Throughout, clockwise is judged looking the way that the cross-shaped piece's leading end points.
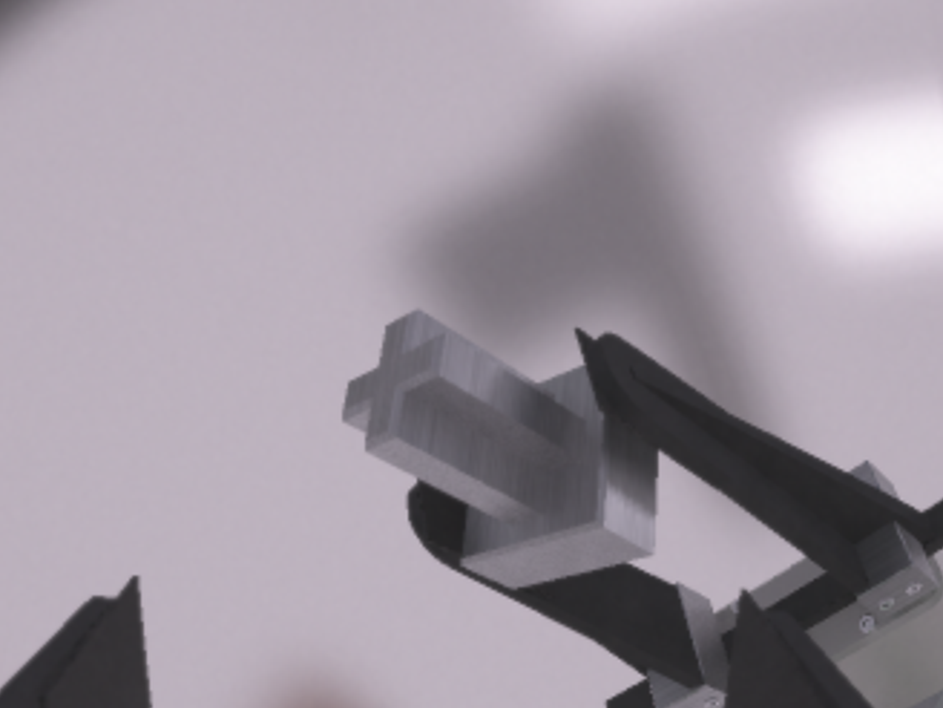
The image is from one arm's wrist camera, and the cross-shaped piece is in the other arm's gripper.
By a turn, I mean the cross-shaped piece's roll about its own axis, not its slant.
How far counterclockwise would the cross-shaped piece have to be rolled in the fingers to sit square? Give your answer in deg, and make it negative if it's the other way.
-20.0
